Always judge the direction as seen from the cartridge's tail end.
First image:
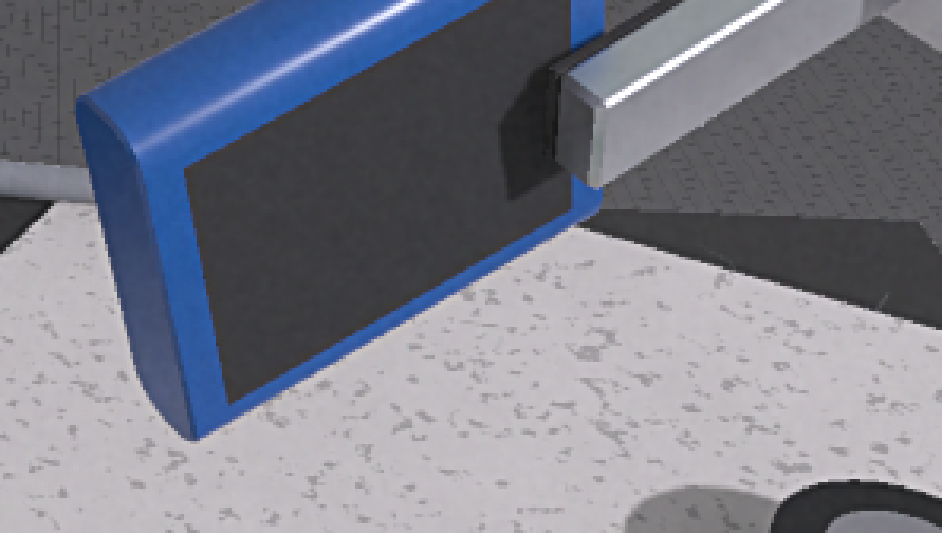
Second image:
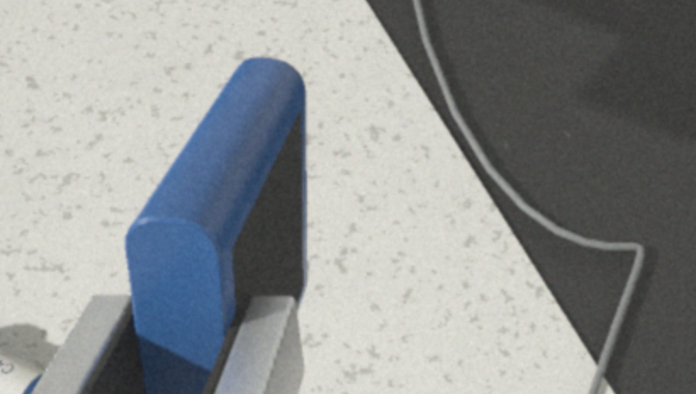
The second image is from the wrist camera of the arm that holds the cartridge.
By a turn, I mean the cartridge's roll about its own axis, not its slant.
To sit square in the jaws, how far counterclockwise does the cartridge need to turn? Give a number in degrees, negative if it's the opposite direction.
5.8
